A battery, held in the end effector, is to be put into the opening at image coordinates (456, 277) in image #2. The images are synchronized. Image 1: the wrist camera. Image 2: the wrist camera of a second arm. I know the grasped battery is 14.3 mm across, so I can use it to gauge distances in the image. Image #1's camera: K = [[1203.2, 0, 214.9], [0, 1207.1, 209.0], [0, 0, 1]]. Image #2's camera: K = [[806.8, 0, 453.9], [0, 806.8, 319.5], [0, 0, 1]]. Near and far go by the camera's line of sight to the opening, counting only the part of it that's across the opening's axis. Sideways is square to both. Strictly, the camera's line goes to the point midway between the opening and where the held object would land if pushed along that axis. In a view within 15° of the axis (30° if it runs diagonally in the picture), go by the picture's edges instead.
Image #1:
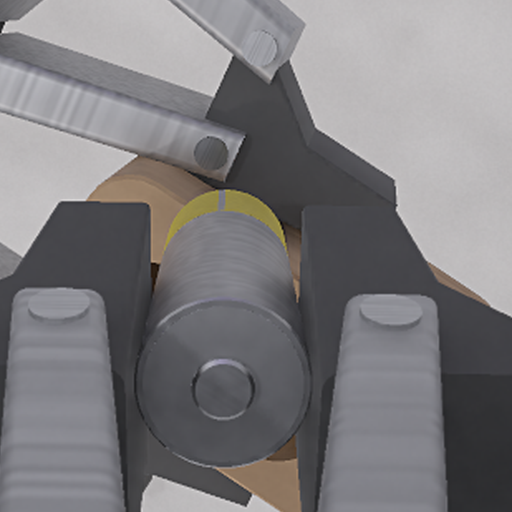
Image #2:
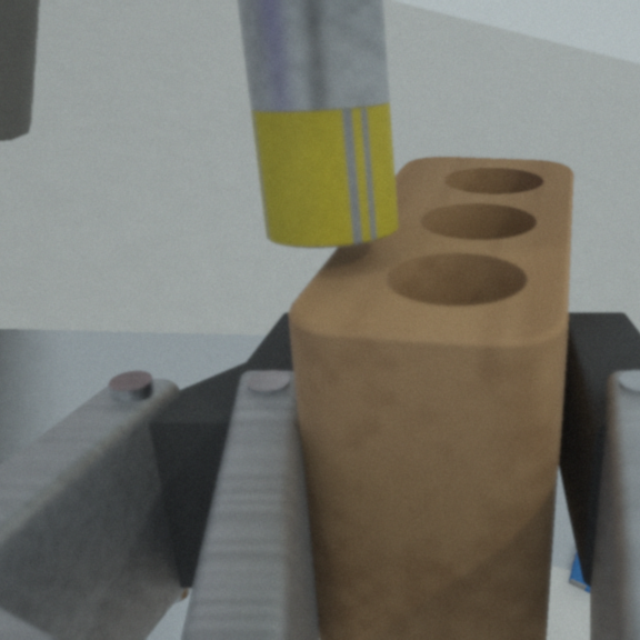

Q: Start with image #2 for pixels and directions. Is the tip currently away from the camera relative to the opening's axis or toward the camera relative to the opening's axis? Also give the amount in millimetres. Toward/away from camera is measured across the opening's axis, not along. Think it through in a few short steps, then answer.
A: Image #2: tip at [333, 233], opening at [456, 277]
Image #1: tip at [225, 247], opening at [146, 319]
Let g be the gap along the axis, d the offset away from image #2's camera, and s the offset to the right in image #2
s ≈ -13.0 mm
In image #2 it looks 4.7 mm out along the axis: 0.93 g + 0.37 d + 0.03 s = 4.7
In image #1 it looks 3.2 mm across the axis (right is positive): 0.98 d + 0.22 s = 3.2
Solving: g = 3.0 mm, d = 6.2 mm
Answer: 6.2 mm away

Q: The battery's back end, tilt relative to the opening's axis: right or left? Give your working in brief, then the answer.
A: Tip at [333, 233]
20 mm back along its center line: [314, 40]
If it were straight, that would be at [320, 41]
The difference has a component of 7.4 px left
At about 10.09 px/mm, that's 7.4 / 10.09 = 0.7 mm
Its back end leans asin(0.7 / 20) = 2° that way, so its tip points right
Answer: Left

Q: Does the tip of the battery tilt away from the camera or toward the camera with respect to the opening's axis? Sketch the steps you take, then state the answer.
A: Tip at [333, 233]
20 mm back along its center line: [314, 40]
If it were straight, that would be at [320, 41]
The difference has a component of 2.8 px away from the camera
At about 1.32 px/mm, that's 2.8 / 1.32 = 2.1 mm
Its back end leans asin(2.1 / 20) = 6° that way, so its tip points toward the camera
Answer: Toward

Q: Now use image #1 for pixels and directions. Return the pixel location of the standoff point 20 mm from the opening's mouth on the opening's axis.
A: [113, 369]

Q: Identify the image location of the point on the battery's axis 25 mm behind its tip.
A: [224, 302]

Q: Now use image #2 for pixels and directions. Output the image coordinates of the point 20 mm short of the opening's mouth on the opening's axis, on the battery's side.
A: [457, 81]

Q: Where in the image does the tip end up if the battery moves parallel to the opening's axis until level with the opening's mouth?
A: [335, 259]

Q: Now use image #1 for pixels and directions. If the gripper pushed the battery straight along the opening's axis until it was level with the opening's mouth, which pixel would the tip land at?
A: [228, 242]

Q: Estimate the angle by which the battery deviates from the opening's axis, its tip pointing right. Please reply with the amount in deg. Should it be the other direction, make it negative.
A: -6

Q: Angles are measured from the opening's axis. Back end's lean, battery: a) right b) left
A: a
